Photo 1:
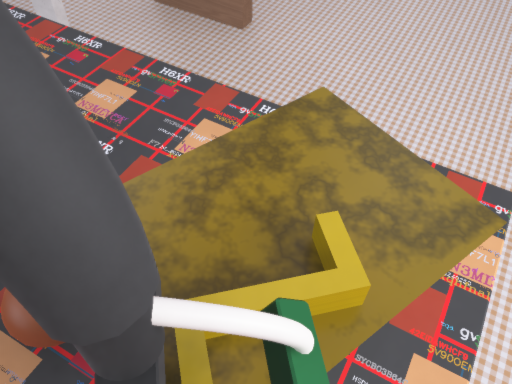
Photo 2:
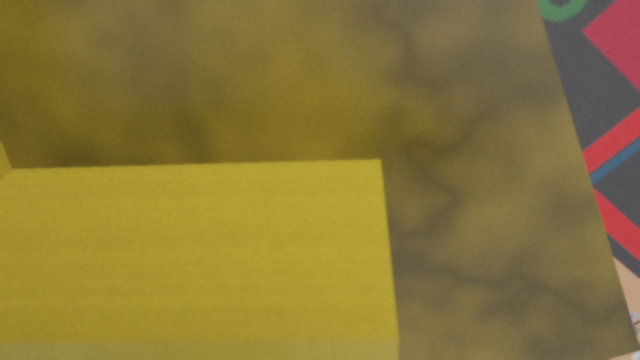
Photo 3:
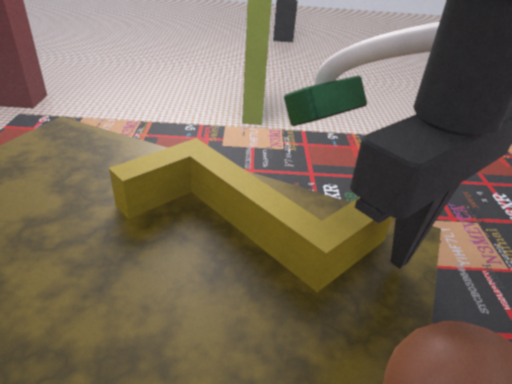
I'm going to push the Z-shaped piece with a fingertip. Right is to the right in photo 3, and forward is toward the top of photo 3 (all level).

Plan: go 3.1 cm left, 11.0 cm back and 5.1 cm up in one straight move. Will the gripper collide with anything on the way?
Yes
